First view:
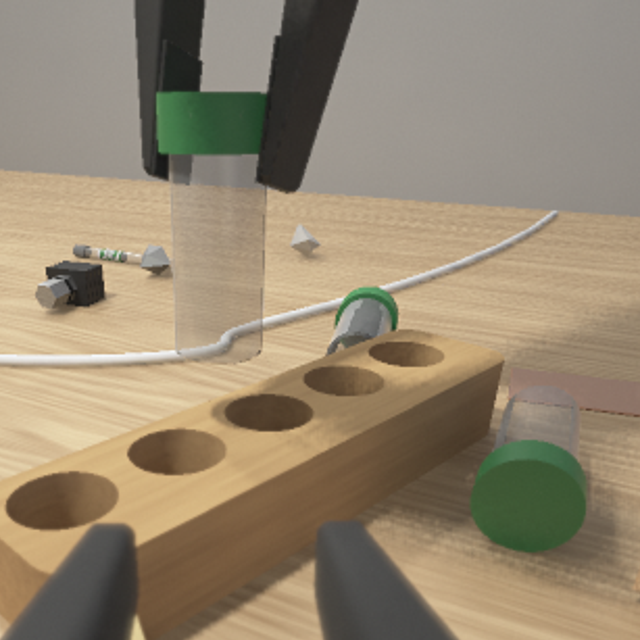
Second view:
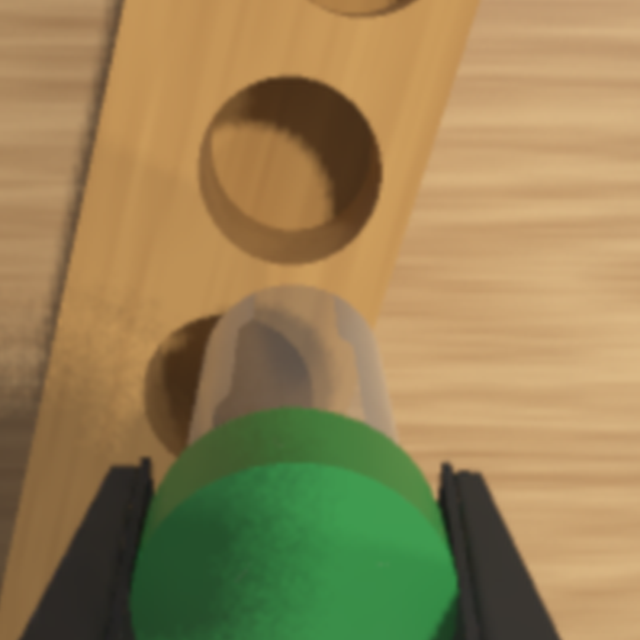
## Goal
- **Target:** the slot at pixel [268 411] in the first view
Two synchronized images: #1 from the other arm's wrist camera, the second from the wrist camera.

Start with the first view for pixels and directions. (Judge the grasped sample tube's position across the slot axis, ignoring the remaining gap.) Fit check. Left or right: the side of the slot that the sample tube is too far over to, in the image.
Left

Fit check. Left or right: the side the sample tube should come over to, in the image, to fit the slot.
Right

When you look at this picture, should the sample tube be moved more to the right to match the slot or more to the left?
right

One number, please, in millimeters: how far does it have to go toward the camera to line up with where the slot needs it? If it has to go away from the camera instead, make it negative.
-5.3 mm

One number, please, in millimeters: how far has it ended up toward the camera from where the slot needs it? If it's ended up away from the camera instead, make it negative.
+5.3 mm

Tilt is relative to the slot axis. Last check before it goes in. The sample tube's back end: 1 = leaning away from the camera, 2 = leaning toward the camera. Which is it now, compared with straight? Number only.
1
